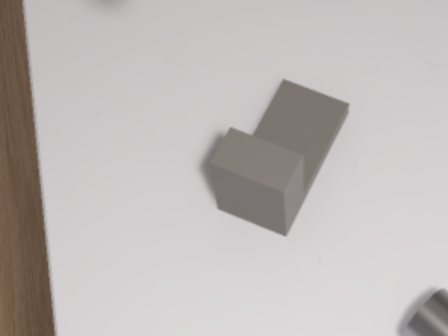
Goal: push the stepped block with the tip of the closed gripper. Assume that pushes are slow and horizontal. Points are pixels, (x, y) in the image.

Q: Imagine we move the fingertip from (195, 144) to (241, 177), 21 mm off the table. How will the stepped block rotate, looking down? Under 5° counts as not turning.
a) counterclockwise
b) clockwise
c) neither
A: a
